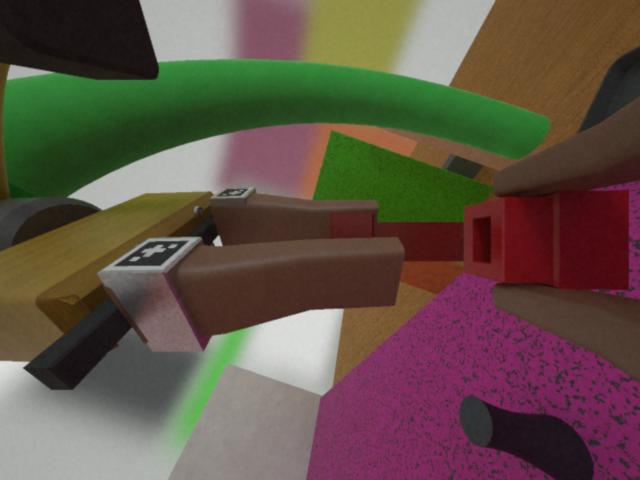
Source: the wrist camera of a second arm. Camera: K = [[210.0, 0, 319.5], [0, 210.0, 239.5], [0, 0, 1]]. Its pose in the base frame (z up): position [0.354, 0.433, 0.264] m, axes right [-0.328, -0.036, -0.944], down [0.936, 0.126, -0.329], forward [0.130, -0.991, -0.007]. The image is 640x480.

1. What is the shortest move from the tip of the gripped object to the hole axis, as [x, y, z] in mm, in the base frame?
[-1.0, 2.6, 0.4]

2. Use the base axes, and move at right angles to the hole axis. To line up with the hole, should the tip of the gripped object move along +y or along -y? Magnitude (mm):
3 mm +y

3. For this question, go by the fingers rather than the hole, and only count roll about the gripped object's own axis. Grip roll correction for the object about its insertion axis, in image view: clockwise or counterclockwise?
clockwise

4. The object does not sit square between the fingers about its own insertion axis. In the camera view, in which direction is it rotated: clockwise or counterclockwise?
Counterclockwise

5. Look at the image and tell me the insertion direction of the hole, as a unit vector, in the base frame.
[-0.33, 0.01, -0.94]

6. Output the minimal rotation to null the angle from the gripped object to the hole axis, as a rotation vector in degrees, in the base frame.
[0, 0, 0]

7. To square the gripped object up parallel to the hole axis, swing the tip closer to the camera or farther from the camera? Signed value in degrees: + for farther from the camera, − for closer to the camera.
0

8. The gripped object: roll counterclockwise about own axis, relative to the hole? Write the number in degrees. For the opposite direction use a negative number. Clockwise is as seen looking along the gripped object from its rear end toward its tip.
1

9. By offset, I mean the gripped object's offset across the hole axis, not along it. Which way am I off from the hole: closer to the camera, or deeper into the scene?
Deeper into the scene.

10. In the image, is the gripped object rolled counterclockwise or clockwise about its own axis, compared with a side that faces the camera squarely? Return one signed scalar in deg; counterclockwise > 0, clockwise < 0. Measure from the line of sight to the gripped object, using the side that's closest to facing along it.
1
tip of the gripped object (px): (457, 241)
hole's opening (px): (480, 240)
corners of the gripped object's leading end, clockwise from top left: (452, 223), (463, 222), (463, 261), (452, 260)
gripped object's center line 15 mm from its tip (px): (417, 241)
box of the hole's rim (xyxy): [472, 216, 490, 263]
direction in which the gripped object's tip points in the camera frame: [1.00, 0.00, -0.05]
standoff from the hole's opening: 7 mm
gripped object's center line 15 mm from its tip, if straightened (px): (417, 241)
